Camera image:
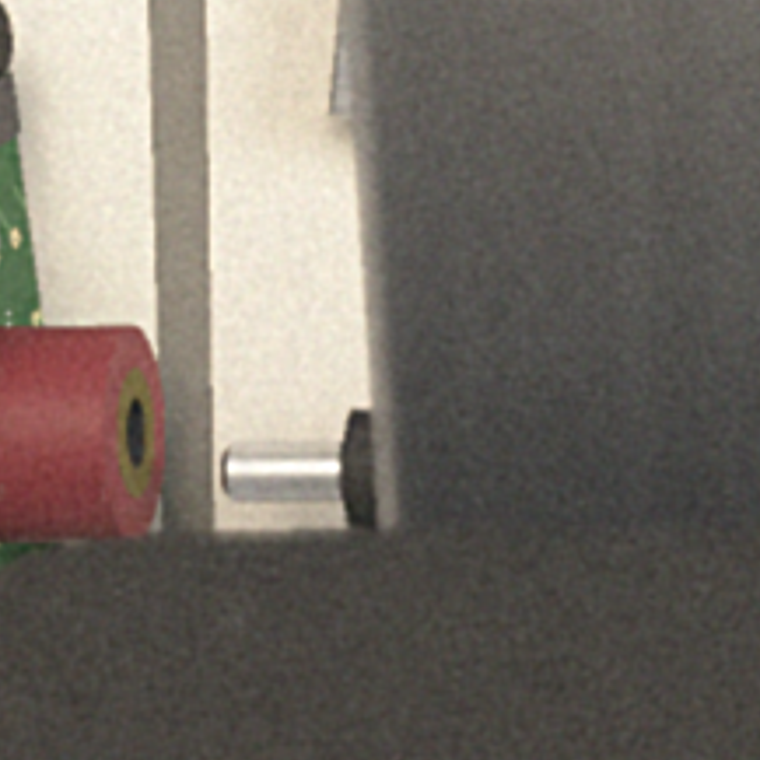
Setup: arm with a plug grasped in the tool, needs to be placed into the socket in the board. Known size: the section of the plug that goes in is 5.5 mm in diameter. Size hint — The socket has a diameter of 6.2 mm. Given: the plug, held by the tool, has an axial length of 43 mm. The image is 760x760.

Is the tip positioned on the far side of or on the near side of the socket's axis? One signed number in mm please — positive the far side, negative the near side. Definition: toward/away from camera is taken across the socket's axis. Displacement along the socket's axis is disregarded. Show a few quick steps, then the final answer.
Tip at (225, 471), socket at (136, 432)
Gap along the axis ≈ 7.8 mm
Pushed straight in, it lands at (135, 472)
Its miss has a component of 0.7 px to the near side
Scale that way ≈ 3.34 px/mm
Offset = 0.7 / 3.34 = 0.2 mm
=> -0.2

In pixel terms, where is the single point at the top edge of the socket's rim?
(135, 397)

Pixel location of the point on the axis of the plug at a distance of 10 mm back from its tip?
(341, 470)

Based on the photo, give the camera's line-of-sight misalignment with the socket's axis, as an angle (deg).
74

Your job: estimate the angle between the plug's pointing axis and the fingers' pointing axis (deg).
90

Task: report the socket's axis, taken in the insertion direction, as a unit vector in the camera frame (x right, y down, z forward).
[-1.00, 0.01, -0.02]

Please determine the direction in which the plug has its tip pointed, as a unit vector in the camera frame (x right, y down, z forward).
[-1.00, 0.01, 0.00]

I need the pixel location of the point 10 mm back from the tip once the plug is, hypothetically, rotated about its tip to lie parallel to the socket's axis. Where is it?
(341, 470)
